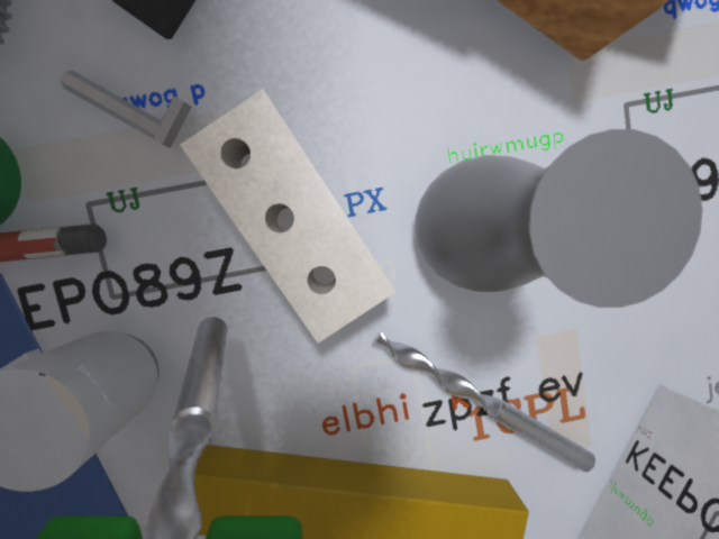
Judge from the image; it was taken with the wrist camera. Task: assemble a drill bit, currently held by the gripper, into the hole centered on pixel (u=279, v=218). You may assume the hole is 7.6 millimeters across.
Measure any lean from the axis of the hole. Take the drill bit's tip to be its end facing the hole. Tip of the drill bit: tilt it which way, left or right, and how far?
11° to the right
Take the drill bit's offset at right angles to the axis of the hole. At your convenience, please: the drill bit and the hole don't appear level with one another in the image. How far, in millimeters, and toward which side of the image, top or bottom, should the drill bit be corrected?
Toward the top, 28 mm
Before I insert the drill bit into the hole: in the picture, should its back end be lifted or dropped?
Lifted
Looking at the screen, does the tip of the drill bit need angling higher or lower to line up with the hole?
Lower
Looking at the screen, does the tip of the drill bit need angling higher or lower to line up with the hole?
Lower
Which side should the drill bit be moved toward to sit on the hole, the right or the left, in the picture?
right
